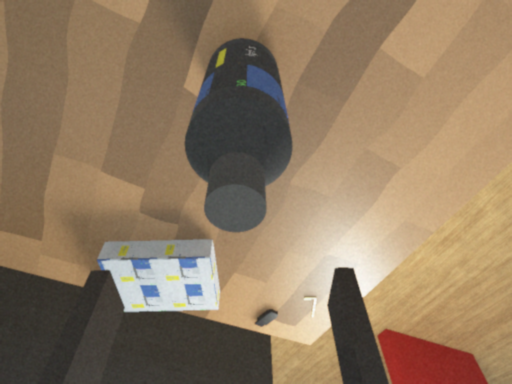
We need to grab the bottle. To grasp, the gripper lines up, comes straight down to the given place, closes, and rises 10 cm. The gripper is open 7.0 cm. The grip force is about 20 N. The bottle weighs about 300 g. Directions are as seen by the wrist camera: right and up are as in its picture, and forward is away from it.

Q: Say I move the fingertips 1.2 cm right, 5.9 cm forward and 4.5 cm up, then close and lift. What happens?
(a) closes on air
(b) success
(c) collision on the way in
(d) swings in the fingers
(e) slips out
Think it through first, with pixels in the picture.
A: Open fingertips: [189, 164] and [328, 163]
Their height above the table: 14.8 cm
Way in: clear.
The fingers overlap it by 2.9 cm from their tips.
Width at the pads: 3.1 cm
Once gripped, the pads press on it head-on.
Weight: about 300 g
Center of mass: [241, 111], 0.6 cm horizontally from the middle of where it's gripped
The pads can hold that.
Answer: b
